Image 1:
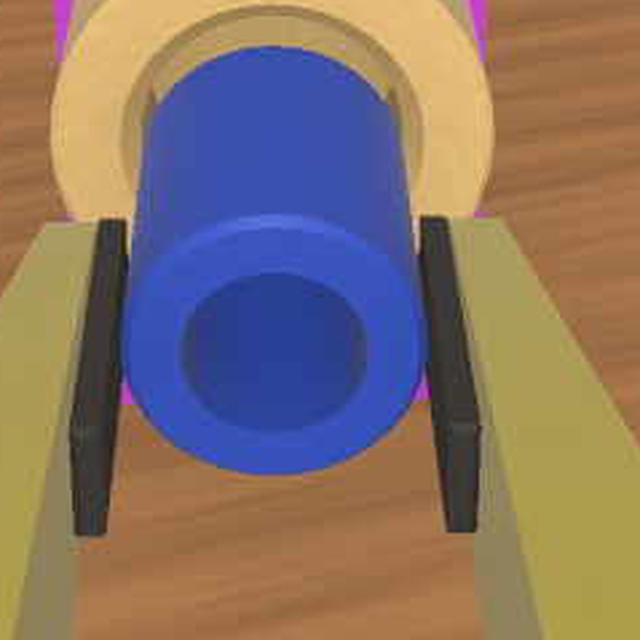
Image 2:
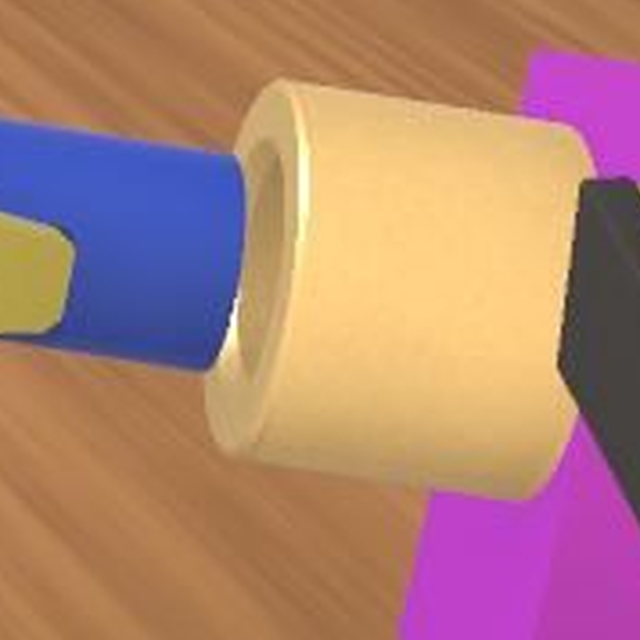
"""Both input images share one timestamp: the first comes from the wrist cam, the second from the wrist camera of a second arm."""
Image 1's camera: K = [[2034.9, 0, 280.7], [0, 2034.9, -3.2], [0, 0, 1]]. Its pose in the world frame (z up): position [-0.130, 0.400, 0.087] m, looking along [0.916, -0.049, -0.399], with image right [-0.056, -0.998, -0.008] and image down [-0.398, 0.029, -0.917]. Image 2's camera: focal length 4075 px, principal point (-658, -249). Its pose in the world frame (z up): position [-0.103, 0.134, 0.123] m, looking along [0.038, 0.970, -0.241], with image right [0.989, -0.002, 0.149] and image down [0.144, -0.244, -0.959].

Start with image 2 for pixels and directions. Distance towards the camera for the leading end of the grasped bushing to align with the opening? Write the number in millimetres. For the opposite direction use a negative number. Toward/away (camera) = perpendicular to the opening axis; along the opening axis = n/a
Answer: +0.1
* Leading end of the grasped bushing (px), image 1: (272, 164)
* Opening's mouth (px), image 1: (272, 144)
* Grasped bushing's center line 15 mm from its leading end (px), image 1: (273, 305)
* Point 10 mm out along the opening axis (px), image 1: (273, 231)
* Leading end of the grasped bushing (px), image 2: (217, 263)
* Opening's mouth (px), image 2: (249, 266)
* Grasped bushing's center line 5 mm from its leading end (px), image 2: (144, 251)
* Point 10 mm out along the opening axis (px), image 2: (104, 243)
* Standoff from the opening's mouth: 2.2 mm
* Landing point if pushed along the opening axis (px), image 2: (249, 268)
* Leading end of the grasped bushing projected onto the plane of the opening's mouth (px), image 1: (272, 146)
